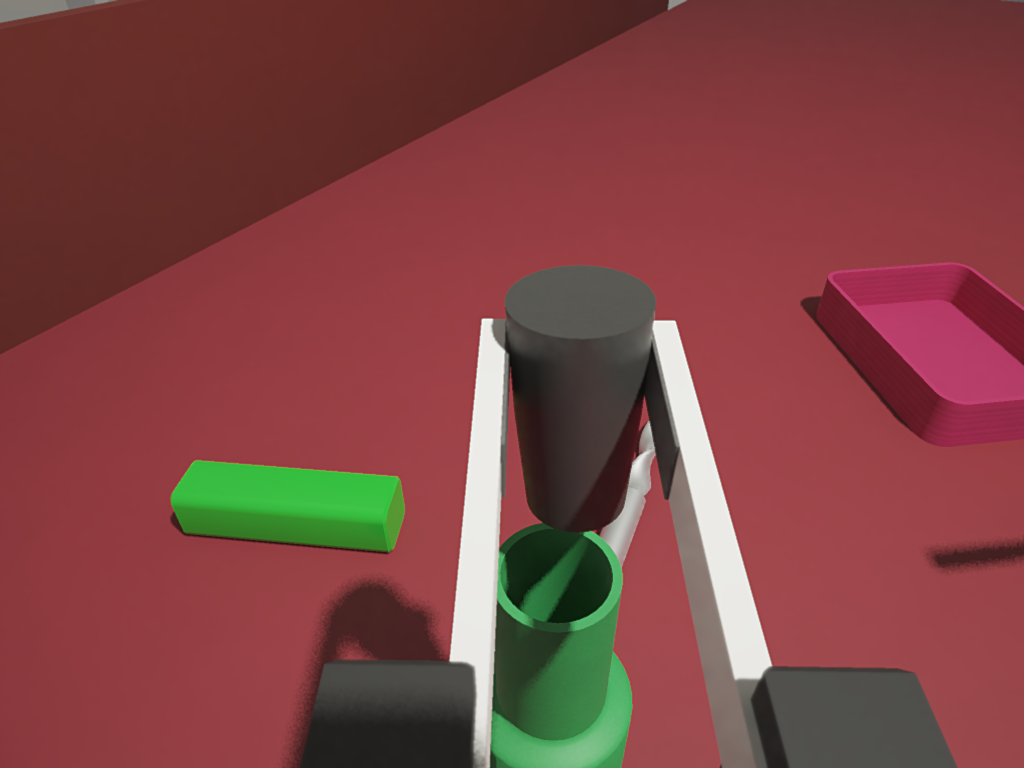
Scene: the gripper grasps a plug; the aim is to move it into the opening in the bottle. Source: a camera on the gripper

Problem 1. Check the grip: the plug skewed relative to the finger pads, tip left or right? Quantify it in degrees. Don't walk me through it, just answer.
2.2° right

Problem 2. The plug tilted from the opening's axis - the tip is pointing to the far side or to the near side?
near side

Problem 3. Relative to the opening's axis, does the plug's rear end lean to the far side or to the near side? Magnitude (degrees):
2.7° to the far side

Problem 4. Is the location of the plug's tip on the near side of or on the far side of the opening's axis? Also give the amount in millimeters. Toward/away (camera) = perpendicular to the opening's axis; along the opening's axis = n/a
5 mm to the far side

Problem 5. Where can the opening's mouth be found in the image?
(556, 572)

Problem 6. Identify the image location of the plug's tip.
(575, 495)

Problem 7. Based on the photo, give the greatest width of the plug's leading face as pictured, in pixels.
99

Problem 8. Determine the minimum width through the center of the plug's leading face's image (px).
70

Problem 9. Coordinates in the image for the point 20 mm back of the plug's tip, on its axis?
(577, 414)

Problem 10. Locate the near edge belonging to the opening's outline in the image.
(553, 622)

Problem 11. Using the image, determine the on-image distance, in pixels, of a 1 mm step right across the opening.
4.9

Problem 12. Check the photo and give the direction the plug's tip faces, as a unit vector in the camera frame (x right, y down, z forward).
[0.03, 0.81, 0.58]

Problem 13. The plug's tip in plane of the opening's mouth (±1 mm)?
no

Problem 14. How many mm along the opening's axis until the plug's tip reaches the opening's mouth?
18 mm

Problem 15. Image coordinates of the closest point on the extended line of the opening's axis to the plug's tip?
(559, 515)

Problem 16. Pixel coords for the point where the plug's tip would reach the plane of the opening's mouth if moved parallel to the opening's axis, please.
(571, 552)
